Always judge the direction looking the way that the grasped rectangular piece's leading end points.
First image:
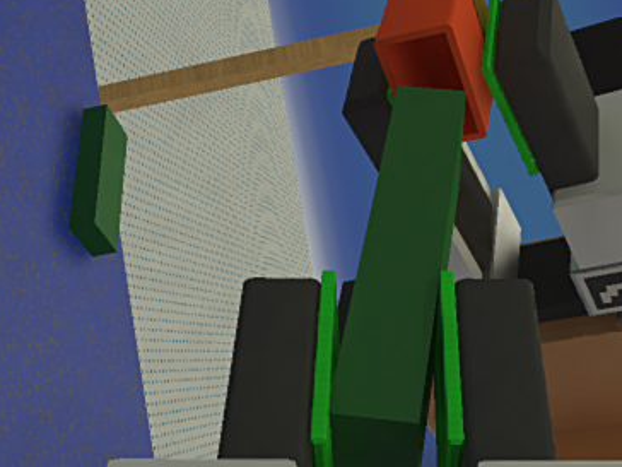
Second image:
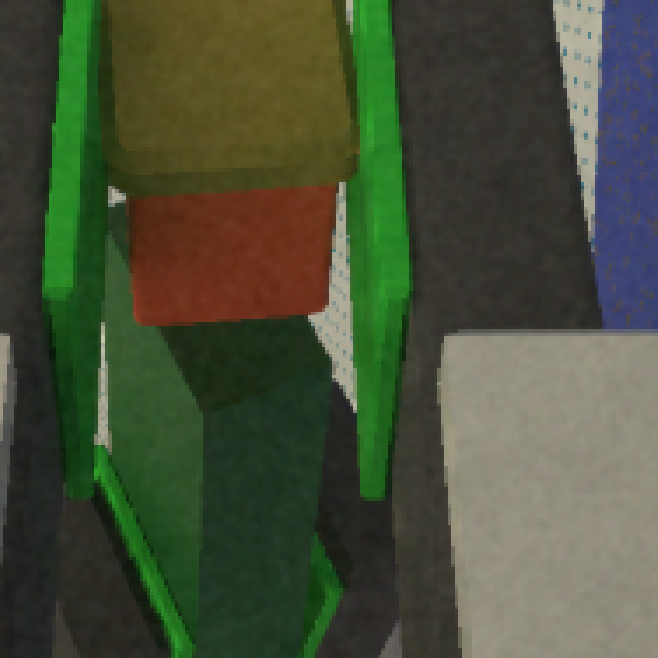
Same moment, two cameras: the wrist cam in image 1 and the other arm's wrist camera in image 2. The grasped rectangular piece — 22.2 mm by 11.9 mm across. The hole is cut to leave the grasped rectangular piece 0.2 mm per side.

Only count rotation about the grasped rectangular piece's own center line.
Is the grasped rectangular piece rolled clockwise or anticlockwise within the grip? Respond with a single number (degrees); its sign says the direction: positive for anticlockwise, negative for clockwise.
0

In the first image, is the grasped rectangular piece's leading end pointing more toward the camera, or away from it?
Away

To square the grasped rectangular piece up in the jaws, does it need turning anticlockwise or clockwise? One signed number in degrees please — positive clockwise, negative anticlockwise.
0
